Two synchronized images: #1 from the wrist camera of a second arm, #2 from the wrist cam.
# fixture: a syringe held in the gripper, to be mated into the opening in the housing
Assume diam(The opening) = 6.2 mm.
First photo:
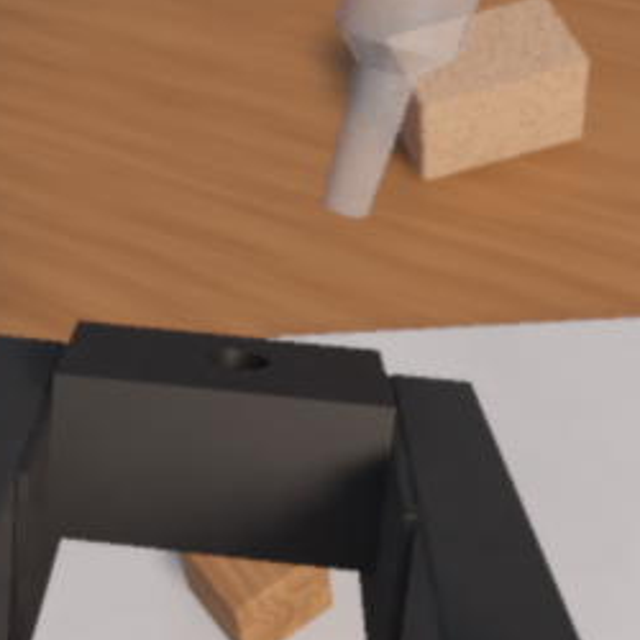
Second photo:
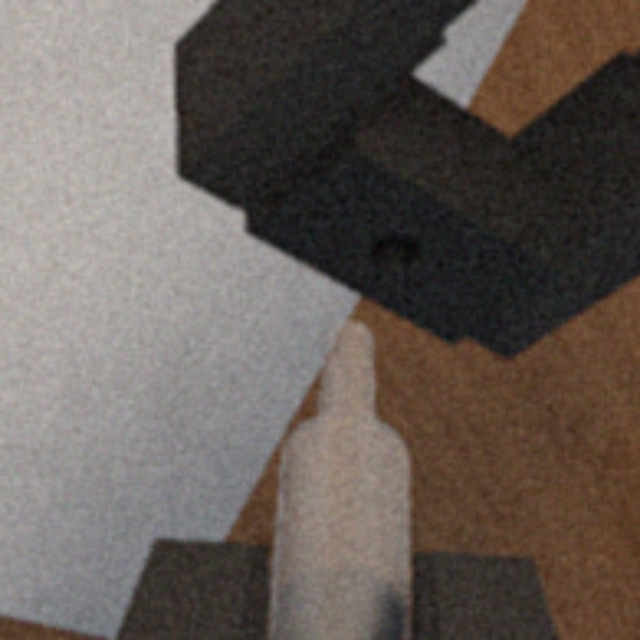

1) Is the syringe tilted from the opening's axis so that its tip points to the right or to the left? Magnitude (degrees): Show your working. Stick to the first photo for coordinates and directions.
Tip at (343,207)
10 mm back along its center line: (374,108)
If it were straight, that would be at (354,102)
The difference has a component of 19.8 px to the right
At about 10.95 px/mm, that's 19.8 / 10.95 = 1.8 mm
Its back end leans asin(1.8 / 10) = 10° that way, so its tip points to the left
Answer: left, 10 degrees

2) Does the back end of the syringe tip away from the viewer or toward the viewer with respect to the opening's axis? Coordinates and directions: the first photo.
toward
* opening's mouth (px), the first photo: (238,359)
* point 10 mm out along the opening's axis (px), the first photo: (247,261)
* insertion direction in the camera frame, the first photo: [-0.06, 0.98, 0.20]
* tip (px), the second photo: (349,337)
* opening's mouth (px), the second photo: (395,252)
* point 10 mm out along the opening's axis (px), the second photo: (399,325)
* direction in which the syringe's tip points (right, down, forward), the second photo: [0.10, -0.65, 0.75]
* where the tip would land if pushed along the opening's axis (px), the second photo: (344,213)
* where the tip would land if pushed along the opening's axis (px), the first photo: (326,372)

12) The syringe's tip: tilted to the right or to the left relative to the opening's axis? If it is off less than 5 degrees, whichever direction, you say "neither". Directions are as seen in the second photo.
neither

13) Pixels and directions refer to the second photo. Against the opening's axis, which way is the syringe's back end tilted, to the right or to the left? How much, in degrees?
left, 2 degrees
